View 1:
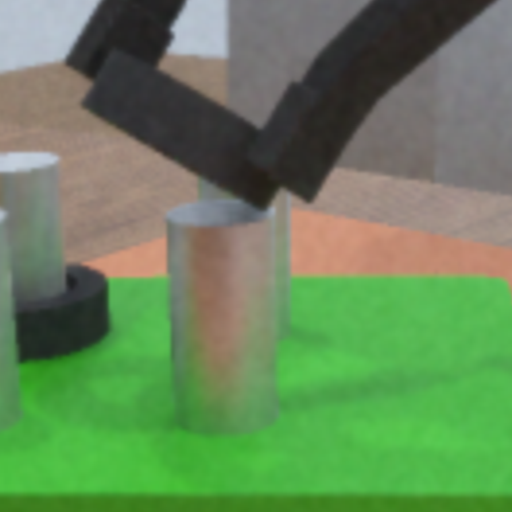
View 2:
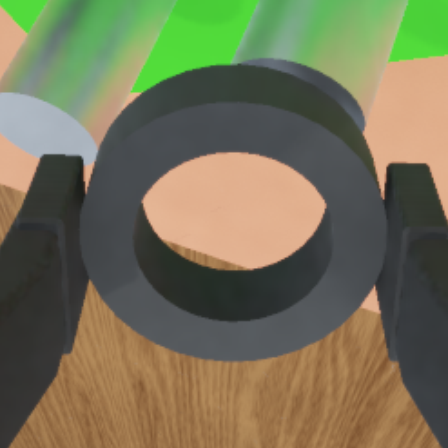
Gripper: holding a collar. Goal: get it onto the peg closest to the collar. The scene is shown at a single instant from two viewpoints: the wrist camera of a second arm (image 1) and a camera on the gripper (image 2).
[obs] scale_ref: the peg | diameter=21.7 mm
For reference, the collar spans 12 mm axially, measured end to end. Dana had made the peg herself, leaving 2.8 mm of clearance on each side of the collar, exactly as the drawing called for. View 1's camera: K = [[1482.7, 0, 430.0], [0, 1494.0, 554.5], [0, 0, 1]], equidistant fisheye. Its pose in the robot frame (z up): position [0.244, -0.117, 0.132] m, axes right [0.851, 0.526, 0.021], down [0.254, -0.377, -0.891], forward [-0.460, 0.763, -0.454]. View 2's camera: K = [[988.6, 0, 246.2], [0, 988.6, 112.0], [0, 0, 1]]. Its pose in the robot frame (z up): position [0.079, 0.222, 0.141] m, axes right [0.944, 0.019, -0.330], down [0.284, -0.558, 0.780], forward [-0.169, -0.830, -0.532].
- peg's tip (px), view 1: (220, 212)
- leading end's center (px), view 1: (172, 159)
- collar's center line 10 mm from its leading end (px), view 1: (199, 114)
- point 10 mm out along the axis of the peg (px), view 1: (219, 163)
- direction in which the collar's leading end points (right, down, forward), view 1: [-0.51, 0.85, 0.12]
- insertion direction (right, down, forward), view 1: [-0.02, 0.89, 0.45]
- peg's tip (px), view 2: (292, 107)
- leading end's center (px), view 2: (234, 193)
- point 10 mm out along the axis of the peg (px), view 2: (270, 163)
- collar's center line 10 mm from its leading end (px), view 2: (233, 231)
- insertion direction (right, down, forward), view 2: [0.33, -0.78, 0.53]
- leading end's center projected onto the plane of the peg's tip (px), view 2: (260, 129)
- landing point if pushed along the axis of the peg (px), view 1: (174, 218)
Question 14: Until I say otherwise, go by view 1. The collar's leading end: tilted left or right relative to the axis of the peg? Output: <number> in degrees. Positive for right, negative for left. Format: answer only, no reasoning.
-32
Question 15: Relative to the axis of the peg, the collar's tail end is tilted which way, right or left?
right
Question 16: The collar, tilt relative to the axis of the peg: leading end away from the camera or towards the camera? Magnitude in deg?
towards, 14°
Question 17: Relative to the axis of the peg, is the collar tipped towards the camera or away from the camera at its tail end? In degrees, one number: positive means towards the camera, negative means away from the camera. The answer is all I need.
-14
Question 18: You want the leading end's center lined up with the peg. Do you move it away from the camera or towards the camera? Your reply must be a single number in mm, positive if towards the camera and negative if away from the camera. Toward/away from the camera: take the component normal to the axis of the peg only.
-3
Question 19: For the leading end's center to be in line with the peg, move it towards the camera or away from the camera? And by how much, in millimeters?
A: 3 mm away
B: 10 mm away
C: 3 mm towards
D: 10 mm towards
A
